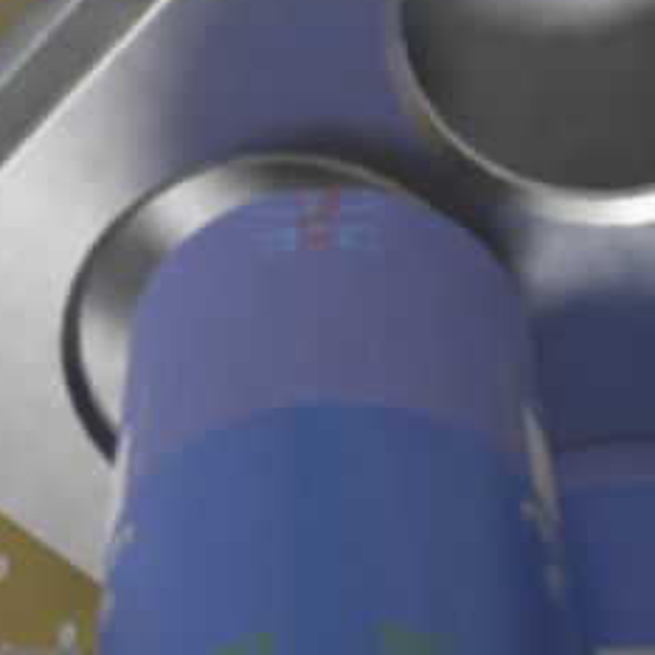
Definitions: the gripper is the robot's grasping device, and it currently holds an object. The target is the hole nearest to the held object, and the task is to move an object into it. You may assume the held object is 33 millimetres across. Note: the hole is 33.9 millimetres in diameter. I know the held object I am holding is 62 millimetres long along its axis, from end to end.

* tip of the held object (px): (328,355)
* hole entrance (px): (279,350)
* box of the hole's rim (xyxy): [77, 170, 480, 519]
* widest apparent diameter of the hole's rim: 404 px
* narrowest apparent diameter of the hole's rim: 348 px
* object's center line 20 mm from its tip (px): (333,524)
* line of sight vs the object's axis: 37 degrees
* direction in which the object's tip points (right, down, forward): [-0.02, -0.40, 0.92]
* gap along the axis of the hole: 3.5 mm
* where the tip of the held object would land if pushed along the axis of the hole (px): (328,331)
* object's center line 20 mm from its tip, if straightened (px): (330,506)

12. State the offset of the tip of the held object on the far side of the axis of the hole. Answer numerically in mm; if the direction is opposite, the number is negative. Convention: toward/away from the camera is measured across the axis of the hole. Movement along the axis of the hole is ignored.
-1.8

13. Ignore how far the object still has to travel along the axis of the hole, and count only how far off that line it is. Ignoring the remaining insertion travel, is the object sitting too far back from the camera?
No.

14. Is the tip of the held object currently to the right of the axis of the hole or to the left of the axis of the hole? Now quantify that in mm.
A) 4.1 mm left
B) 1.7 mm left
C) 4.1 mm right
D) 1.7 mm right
C

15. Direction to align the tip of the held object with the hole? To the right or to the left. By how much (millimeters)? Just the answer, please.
left, 4.1 mm

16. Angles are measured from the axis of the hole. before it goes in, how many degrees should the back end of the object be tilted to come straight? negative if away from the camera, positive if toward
+5°
